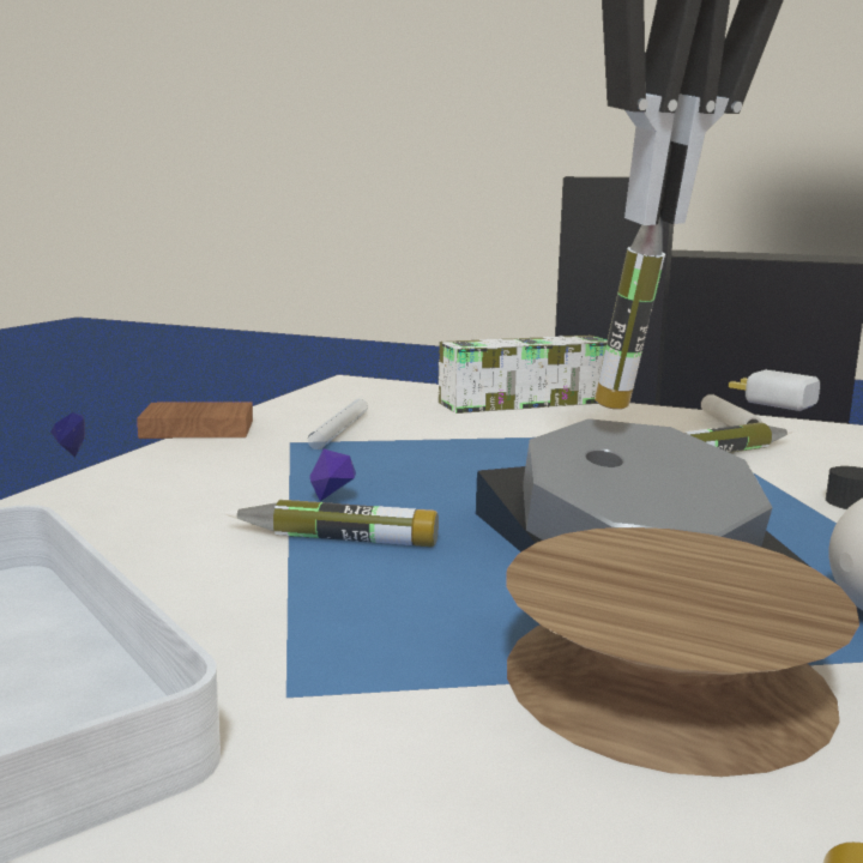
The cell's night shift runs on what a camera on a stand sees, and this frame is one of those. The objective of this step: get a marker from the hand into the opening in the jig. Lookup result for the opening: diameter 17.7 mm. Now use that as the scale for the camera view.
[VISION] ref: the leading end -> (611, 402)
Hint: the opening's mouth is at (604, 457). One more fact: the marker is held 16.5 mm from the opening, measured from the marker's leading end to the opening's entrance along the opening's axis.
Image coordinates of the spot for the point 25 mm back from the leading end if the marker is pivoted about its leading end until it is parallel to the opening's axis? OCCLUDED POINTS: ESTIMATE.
(620, 355)

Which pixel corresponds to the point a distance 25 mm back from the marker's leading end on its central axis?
(622, 356)

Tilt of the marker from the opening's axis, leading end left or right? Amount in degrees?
2° left

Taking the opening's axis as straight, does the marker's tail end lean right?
Yes

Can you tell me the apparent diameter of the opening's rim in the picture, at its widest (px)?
38

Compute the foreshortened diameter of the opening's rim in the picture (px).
16

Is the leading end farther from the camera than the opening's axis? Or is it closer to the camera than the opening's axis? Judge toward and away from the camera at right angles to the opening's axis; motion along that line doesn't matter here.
Farther

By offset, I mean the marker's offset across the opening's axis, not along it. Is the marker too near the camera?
No

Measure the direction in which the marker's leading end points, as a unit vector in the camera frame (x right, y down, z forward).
[-0.12, 0.89, 0.43]

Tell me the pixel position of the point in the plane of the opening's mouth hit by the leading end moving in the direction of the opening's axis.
(605, 432)

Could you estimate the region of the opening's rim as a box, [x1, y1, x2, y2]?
[586, 449, 623, 466]

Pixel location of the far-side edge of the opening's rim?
(606, 450)

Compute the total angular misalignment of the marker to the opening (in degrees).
2
